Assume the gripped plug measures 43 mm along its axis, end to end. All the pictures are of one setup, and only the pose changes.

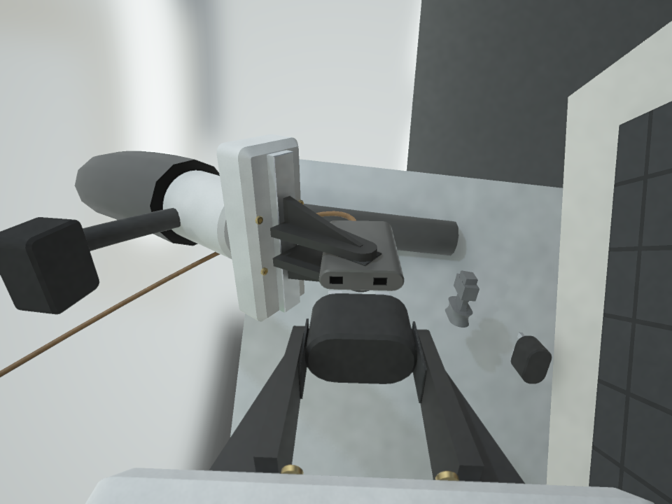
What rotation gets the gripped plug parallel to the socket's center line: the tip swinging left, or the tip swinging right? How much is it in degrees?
0.0°
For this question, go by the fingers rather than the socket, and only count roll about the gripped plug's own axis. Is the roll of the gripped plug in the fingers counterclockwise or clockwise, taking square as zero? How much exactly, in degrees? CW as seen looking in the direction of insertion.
0.0°
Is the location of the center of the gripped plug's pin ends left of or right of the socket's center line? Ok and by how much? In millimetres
0.0 mm
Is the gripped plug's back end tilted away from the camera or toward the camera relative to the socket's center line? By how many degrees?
0.0°

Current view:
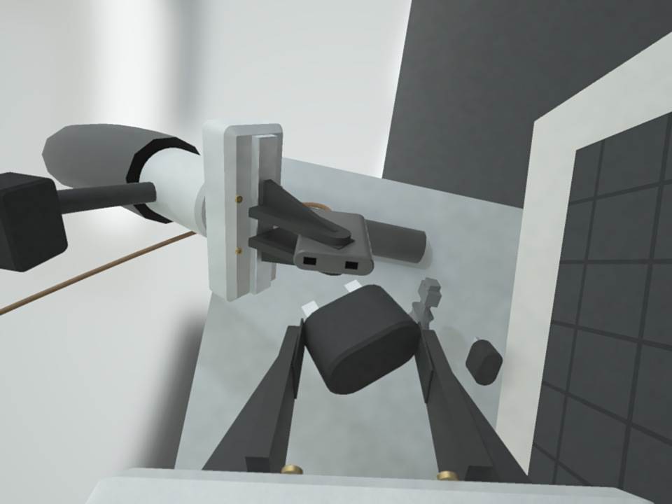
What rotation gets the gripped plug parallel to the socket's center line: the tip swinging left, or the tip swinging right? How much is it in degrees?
24.6° right
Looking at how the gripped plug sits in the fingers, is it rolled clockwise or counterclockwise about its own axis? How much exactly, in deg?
14.6° counterclockwise
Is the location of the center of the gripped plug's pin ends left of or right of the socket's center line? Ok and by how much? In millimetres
0.1 mm left
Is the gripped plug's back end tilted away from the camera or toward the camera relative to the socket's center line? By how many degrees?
3.1° away

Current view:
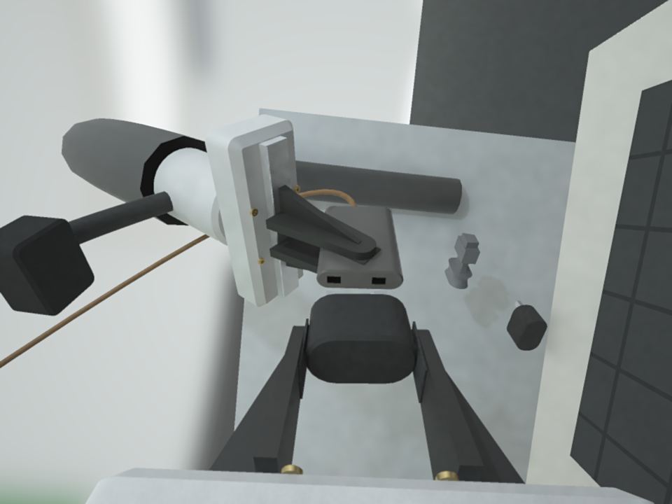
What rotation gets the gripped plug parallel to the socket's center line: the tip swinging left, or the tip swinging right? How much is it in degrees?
2.1° right
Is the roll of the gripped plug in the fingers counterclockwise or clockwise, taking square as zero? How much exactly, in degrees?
0.1° counterclockwise
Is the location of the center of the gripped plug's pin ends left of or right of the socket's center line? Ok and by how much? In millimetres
0.0 mm
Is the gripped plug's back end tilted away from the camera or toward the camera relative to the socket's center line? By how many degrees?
7.5° toward

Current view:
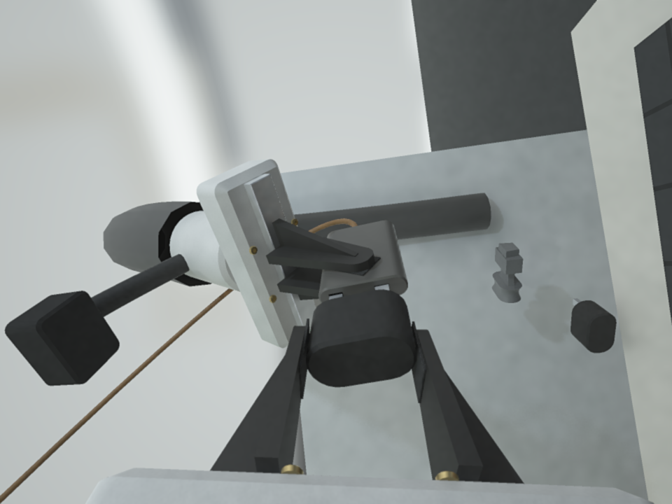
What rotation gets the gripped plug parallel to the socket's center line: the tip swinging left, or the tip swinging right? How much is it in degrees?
0.4° left
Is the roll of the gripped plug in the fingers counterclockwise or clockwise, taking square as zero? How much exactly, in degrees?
16.6° counterclockwise
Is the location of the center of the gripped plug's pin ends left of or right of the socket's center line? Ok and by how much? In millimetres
0.1 mm right
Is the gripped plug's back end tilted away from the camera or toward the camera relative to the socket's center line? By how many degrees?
0.8° away

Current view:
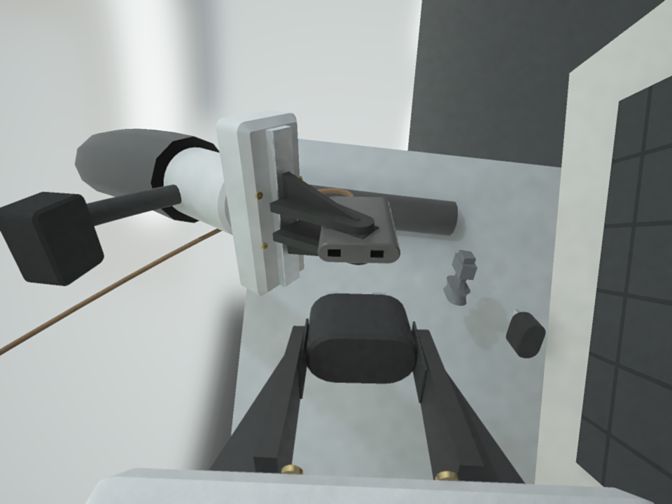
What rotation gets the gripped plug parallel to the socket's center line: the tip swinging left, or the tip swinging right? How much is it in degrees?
2.6° right
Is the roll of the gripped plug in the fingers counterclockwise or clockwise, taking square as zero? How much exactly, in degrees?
1.8° clockwise
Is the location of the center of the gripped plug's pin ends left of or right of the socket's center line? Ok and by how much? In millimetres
0.4 mm left
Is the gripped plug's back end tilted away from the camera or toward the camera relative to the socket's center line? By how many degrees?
3.0° toward
